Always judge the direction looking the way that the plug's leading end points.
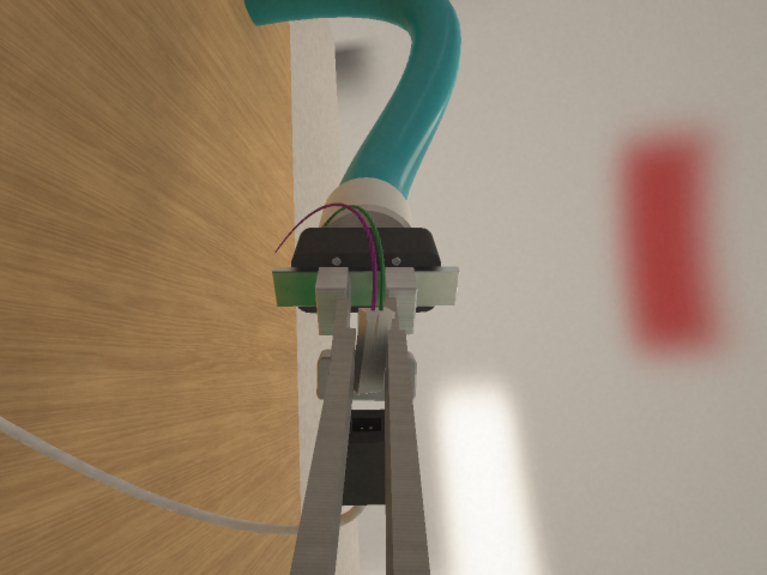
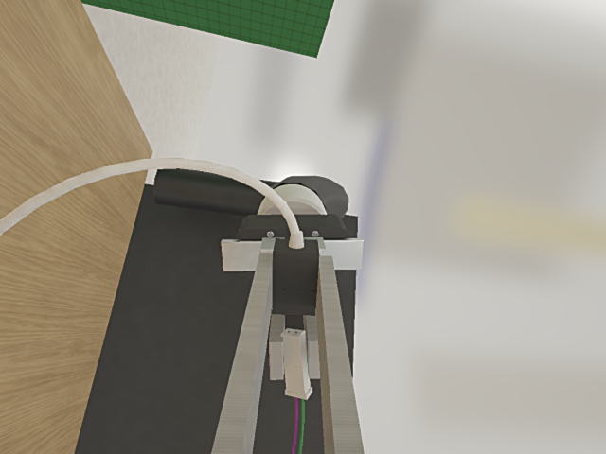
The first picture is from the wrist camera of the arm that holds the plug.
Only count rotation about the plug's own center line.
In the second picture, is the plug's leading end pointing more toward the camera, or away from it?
toward
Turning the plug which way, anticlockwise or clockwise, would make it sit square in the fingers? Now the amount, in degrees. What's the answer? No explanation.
clockwise, 28°
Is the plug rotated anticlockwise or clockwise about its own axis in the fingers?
anticlockwise
